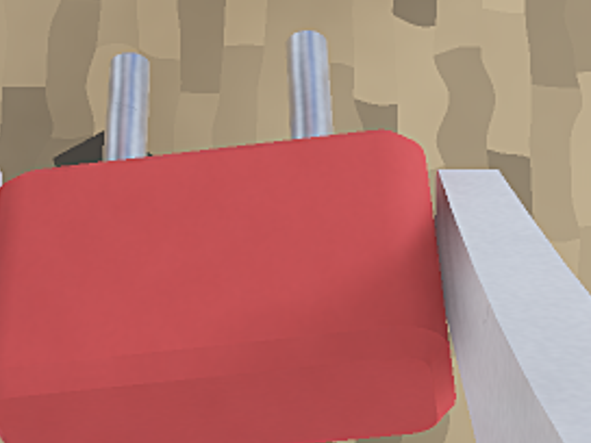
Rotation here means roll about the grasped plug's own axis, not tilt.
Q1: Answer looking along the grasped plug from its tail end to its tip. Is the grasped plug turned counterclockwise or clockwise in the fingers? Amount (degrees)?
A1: counterclockwise, 9 degrees
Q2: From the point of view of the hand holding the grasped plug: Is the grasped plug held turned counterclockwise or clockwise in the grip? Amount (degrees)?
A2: counterclockwise, 9 degrees
